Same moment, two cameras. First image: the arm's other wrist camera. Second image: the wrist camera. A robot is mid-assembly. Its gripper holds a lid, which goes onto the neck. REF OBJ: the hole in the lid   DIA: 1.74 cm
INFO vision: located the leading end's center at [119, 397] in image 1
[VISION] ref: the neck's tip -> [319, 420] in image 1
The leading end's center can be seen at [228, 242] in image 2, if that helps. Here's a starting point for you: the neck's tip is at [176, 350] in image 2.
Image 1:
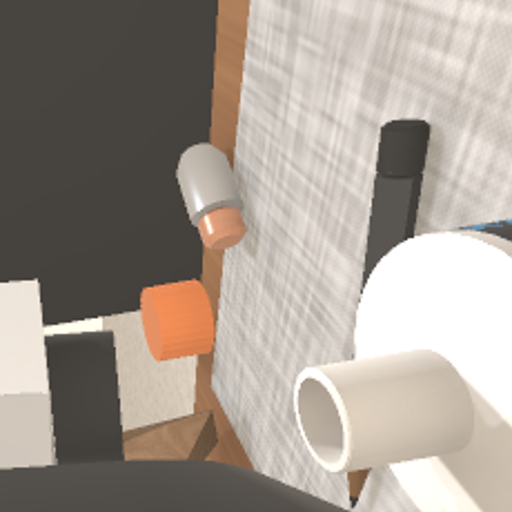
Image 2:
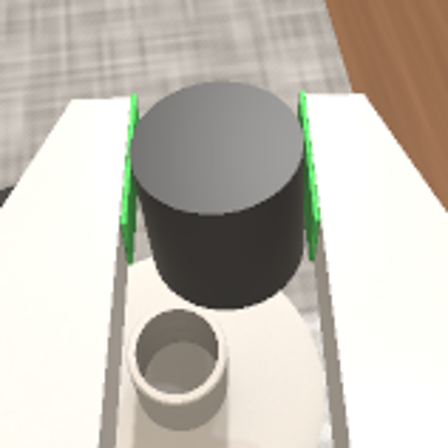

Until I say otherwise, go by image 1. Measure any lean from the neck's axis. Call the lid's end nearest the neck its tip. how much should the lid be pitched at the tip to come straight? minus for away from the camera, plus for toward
-9°
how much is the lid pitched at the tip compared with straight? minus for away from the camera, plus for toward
+9°
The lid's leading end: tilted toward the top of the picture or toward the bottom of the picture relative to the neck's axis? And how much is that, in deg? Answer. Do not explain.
7 degrees down
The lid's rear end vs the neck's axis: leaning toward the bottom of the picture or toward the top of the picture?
up
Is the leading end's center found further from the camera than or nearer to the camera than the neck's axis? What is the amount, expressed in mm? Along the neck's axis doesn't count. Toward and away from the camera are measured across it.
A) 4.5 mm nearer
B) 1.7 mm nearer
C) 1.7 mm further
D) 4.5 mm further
A
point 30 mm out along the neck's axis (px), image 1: [133, 453]
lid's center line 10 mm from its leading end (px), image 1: [54, 401]
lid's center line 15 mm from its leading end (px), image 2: [219, 171]
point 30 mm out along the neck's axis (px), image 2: [165, 281]
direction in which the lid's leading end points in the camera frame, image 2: [0.08, 0.74, 0.67]
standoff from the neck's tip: 31.1 mm
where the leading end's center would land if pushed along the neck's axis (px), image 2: [228, 319]
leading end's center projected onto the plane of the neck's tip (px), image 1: [317, 362]
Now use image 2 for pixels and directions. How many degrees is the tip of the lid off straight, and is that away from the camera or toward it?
11°, toward the camera
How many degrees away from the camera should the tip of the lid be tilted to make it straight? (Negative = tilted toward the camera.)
11°
